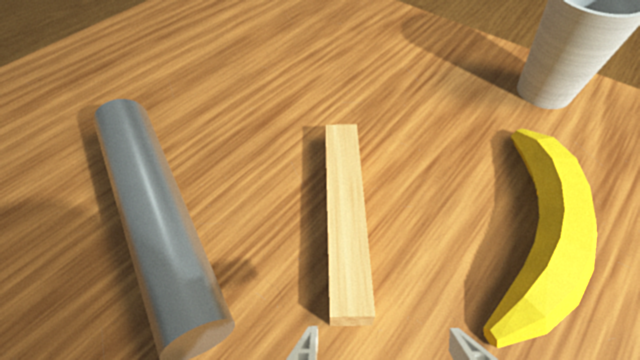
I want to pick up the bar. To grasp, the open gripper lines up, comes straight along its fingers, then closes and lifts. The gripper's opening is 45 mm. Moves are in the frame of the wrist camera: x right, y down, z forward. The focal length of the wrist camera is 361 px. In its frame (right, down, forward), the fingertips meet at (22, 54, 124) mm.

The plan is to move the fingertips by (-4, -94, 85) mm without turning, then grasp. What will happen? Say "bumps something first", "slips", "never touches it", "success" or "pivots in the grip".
never touches it

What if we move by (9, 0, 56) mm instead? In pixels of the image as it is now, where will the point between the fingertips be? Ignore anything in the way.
(382, 288)

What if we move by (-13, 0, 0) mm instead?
(345, 338)

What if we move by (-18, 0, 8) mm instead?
(330, 329)

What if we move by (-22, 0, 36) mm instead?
(318, 302)
